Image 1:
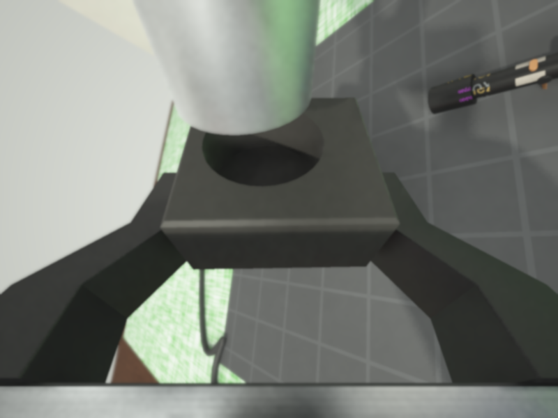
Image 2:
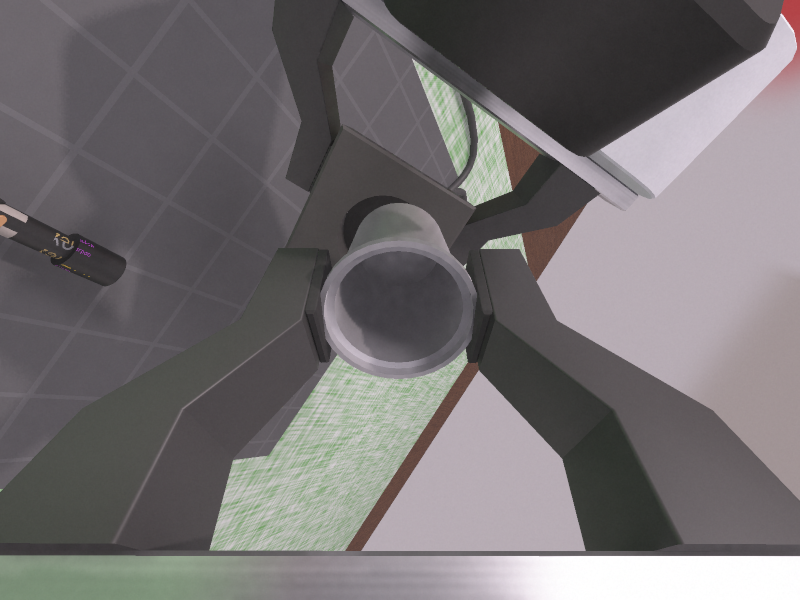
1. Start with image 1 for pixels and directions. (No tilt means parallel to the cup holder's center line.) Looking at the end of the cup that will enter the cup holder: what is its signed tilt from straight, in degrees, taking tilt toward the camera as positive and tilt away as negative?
4.7°
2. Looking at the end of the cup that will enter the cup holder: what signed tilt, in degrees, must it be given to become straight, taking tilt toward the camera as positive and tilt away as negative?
-4.7°
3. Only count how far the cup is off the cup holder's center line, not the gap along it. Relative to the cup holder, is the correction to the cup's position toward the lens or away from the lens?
Away from the lens
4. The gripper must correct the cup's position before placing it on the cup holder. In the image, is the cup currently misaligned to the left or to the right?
To the left
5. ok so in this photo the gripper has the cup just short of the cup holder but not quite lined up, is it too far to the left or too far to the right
too far to the left
